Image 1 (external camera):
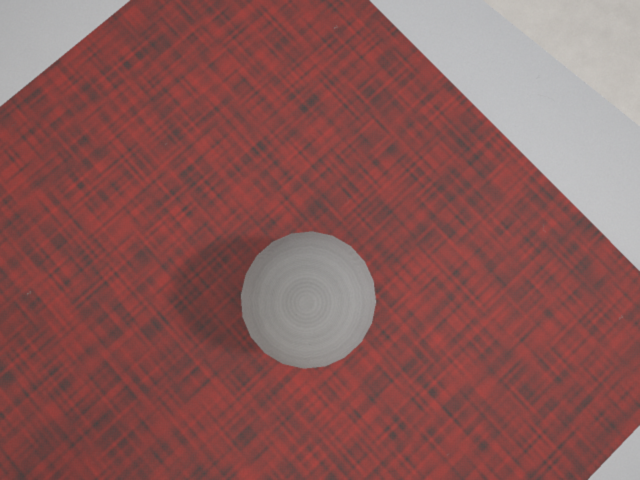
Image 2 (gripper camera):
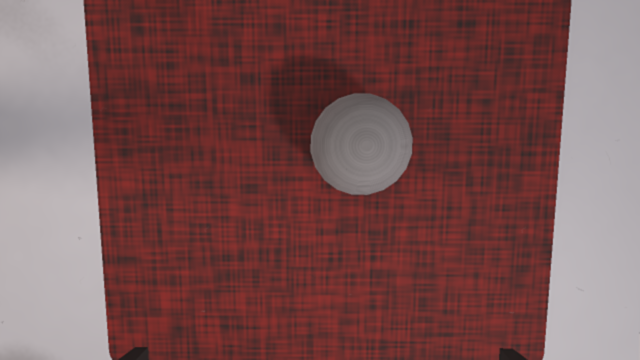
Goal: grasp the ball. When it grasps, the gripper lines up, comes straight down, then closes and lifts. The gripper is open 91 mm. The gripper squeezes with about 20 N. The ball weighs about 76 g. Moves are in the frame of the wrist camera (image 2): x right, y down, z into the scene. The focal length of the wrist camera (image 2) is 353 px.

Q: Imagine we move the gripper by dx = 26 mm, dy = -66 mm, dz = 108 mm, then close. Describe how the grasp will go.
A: It slips out of the fingers as they lift.
